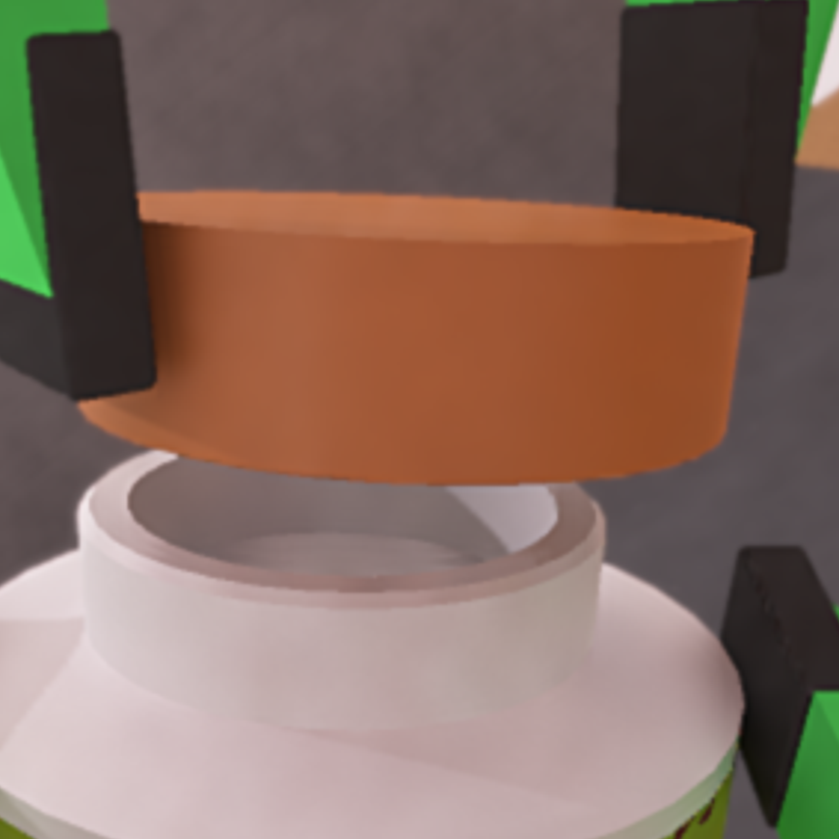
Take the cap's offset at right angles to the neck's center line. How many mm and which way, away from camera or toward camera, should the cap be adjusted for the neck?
7.2 mm away from the camera.

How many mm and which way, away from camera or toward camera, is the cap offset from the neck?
7.2 mm toward the camera.

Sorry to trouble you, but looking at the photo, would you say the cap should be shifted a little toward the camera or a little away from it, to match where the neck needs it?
away

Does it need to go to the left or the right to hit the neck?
left

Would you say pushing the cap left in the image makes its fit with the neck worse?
No

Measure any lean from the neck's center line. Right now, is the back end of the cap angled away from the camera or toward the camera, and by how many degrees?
Away from the camera, 3 degrees

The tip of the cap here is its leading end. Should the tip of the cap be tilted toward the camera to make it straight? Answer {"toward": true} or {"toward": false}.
{"toward": false}

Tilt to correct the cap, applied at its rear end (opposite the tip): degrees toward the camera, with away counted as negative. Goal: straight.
3°
